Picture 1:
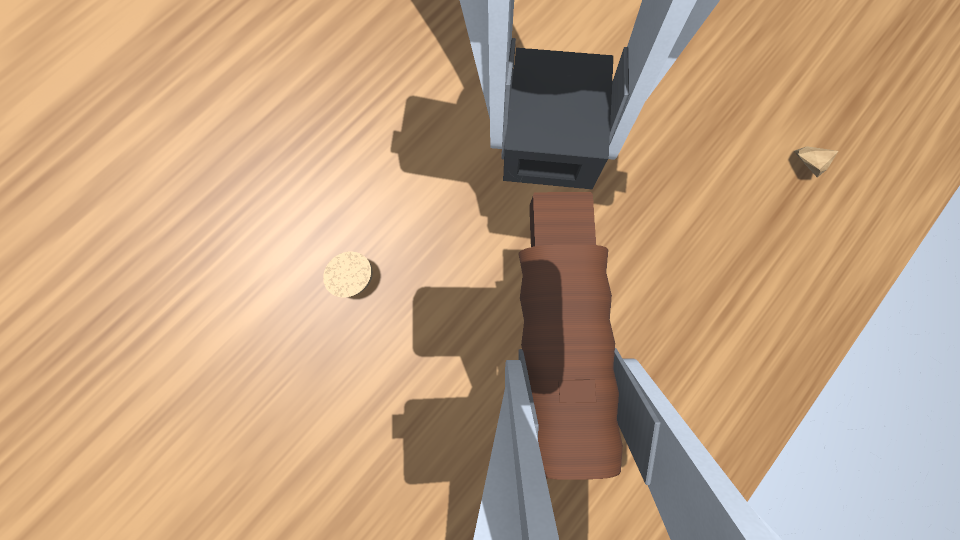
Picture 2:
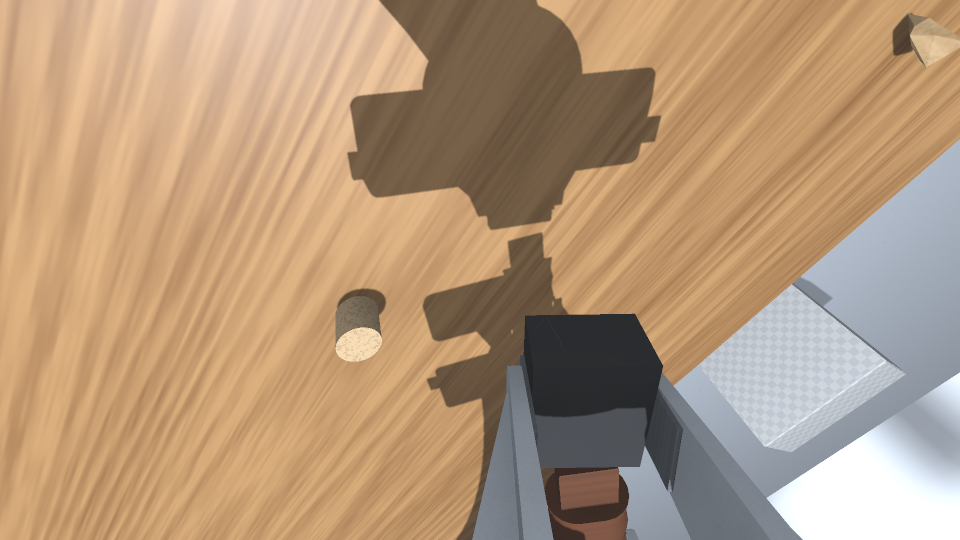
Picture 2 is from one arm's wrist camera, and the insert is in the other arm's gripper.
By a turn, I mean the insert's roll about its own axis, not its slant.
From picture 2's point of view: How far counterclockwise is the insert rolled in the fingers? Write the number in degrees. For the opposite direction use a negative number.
0.0
